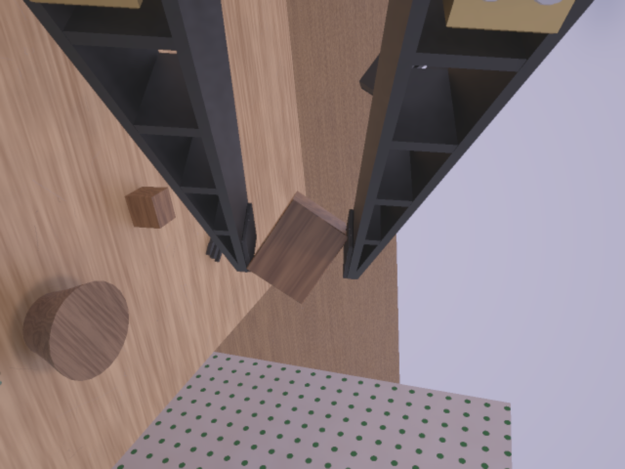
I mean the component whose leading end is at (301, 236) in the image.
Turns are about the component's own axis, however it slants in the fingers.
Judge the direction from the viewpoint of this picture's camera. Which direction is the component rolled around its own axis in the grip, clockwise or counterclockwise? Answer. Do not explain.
Clockwise
